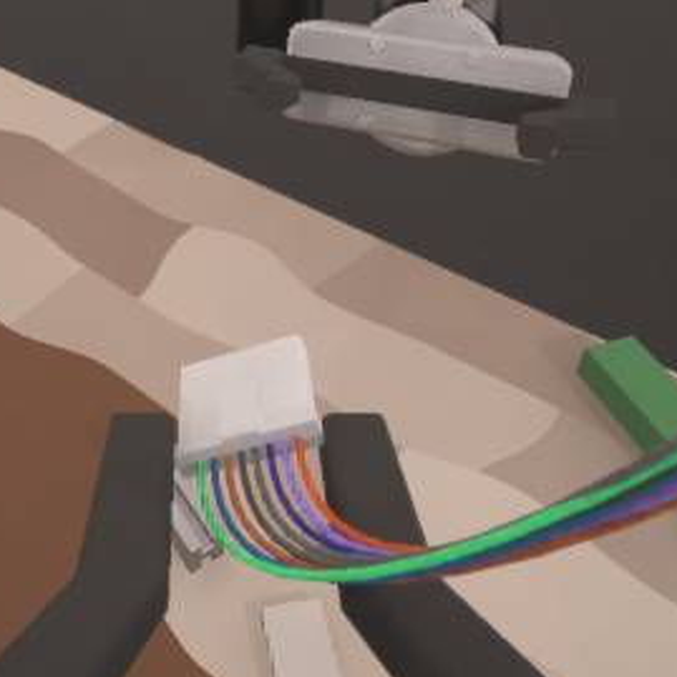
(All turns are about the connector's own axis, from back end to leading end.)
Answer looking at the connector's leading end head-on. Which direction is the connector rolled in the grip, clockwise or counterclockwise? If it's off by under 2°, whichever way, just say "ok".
clockwise
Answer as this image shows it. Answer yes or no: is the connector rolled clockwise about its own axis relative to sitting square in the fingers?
no
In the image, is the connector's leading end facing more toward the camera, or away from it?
away
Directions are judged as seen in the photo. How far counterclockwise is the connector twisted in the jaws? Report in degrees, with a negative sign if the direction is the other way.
22
